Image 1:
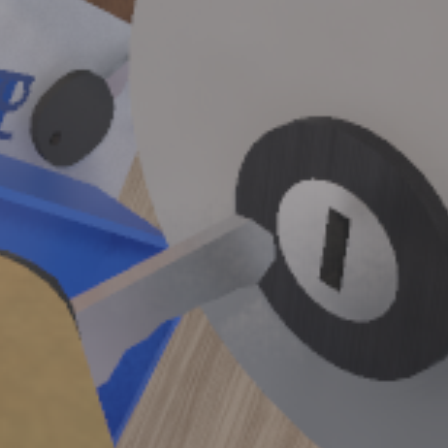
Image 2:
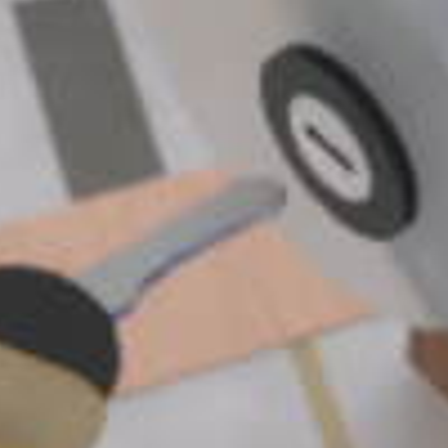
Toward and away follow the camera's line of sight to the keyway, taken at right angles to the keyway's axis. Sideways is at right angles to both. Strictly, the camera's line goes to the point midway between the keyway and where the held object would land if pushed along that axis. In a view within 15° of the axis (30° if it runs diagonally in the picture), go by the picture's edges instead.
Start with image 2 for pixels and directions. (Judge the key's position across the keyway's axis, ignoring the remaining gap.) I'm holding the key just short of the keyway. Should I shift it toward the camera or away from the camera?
I should shift it toward the camera.
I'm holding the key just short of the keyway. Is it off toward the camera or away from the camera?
It's off away from the camera.
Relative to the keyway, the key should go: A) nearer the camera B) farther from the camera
A
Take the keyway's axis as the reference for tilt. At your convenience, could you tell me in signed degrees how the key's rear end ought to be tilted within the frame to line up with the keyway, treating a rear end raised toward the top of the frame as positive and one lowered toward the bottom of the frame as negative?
-3°
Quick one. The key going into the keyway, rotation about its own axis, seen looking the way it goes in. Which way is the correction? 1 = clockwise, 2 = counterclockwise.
1
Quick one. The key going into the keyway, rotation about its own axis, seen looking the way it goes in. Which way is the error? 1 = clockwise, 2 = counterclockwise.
2
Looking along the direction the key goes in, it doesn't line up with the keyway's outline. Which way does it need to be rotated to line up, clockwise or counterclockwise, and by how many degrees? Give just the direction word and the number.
clockwise 11
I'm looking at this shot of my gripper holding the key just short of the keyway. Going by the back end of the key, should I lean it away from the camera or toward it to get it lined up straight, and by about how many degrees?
Away from the camera, 4°
